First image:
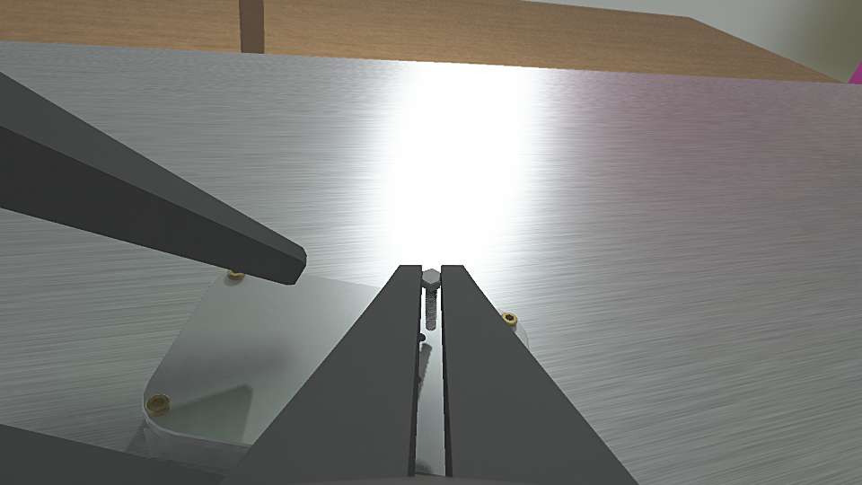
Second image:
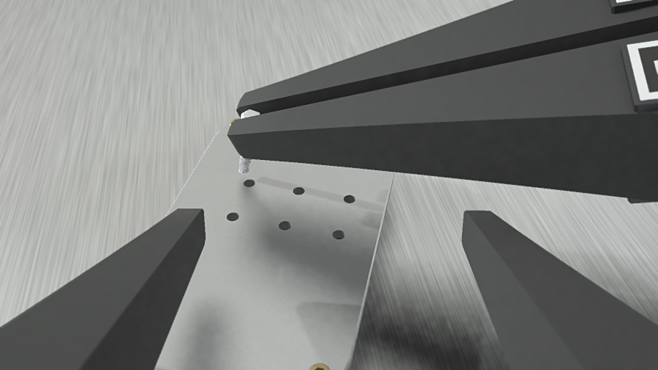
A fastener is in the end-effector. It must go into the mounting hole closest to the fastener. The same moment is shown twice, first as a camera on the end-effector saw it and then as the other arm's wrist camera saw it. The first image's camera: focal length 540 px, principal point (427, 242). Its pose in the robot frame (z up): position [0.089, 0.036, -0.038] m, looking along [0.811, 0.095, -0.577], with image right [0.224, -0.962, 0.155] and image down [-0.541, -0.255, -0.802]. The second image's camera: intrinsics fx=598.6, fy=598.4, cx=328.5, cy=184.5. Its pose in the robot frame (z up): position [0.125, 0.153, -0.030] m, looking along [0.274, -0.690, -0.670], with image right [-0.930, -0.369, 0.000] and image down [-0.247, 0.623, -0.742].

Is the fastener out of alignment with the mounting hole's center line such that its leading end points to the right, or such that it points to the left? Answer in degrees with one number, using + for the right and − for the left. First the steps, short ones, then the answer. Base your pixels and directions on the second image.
Leading end at (243, 170)
20 mm back along its center line: (250, 122)
If it were straight, that would be at (236, 111)
The difference has a component of 13.0 px to the right
At about 3.91 px/mm, that's 13.0 / 3.91 = 3.3 mm
Its back end leans asin(3.3 / 20) = 9° that way, so its leading end points to the left
So: -9
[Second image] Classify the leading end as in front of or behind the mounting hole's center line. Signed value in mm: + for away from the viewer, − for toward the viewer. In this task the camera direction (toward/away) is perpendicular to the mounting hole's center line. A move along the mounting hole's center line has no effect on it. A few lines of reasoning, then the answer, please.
The second image: leading end at (243, 170), mounting hole at (249, 183)
The first image: leading end at (430, 326), mounting hole at (419, 337)
Let g be the gap along the axis, d the offset away from the second image's camera, and s the offset to the right in the second image
s ≈ -1.1 mm
In the second image it looks 3.9 mm out along the axis: 0.75 g + 0.66 d = 3.9
In the first image it looks 2.4 mm across the axis (right is positive): 0.89 d + 0.45 s = 2.4
Solving: g = 2.3 mm, d = 3.3 mm
So: 3.3
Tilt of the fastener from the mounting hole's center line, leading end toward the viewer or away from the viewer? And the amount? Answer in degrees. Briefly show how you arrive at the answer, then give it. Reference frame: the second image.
If it were straight, the fastener would be seen about 50° from end-on
It's seen about 38° from end-on
Its back end leans 50 - 38 = 12° toward the viewer, so its leading end points away from the viewer
So: 12° away
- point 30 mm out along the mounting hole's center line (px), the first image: (438, 248)
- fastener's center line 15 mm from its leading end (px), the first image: (431, 293)
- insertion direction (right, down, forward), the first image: [-0.16, 0.80, 0.58]
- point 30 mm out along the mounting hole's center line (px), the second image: (238, 92)
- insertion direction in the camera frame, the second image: [0.00, 0.74, 0.67]
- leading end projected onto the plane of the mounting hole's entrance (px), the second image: (244, 176)
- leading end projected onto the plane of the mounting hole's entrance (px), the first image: (429, 332)
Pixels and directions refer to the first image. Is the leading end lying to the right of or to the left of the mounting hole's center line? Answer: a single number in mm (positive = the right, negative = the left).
2.3
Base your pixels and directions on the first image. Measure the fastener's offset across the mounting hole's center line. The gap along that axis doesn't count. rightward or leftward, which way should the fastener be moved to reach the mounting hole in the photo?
leftward
